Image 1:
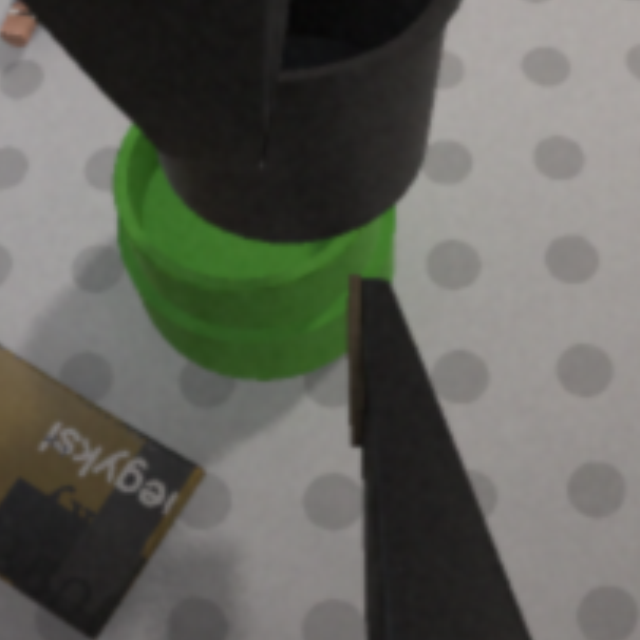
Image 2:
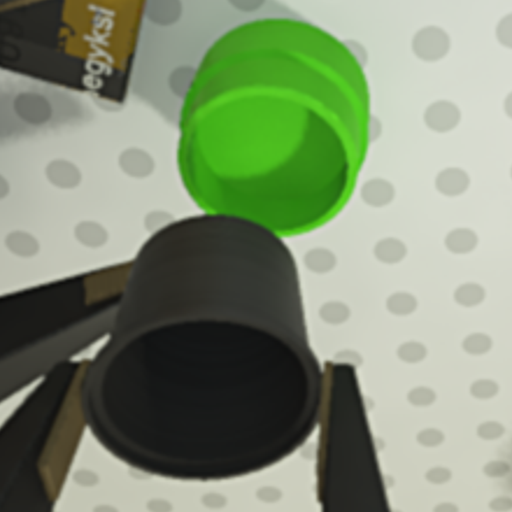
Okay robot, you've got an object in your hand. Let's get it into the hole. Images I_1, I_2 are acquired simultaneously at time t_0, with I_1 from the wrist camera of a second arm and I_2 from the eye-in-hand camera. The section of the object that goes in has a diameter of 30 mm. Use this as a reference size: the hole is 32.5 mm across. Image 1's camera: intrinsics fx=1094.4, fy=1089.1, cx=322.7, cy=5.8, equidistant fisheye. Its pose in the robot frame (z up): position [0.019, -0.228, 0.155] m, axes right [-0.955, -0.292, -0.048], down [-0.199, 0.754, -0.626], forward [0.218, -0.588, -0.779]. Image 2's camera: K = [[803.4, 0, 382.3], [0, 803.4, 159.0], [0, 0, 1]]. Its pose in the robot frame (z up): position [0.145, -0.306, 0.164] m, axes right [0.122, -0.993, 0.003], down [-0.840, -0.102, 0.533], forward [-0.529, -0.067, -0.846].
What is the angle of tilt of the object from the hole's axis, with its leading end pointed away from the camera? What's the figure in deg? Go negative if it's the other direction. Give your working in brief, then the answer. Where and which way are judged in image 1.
Leading end at [292, 132]
10 mm back along its center line: [287, 71]
If it were straight, that would be at [285, 81]
The difference has a component of 9.1 px away from the camera
At about 7.8 px/mm, that's 9.1 / 7.8 = 1.2 mm
Its back end leans asin(1.2 / 10) = 7° that way, so its leading end points towards the camera
Final answer: -7
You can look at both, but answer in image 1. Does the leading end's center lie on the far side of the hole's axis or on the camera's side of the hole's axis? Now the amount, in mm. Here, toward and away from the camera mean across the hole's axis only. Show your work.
Image 1: leading end at [292, 132], hole at [245, 169]
Image 2: leading end at [215, 280], hole at [267, 167]
Let g be the gap along the axis, d the offset away from image 1's camera, and s the offset to the right in image 1
s ≈ 6.4 mm
In image 1 it looks 3.0 mm out along the axis: 0.51 g + 0.86 d - 0.04 s = 3.0
In image 2 it looks 22.2 mm out along the axis: 0.55 g - 0.47 d + 0.69 s = 22.2
Solving: g = 23.6 mm, d = -10.2 mm
Final answer: camera's side, 10.2 mm
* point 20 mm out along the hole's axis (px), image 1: [227, 85]
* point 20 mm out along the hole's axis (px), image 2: [254, 227]
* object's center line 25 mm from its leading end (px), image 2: [207, 385]
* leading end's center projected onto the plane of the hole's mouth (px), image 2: [235, 206]
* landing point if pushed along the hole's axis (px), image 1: [305, 227]
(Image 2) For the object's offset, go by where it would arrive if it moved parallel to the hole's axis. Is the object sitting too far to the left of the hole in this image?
Yes
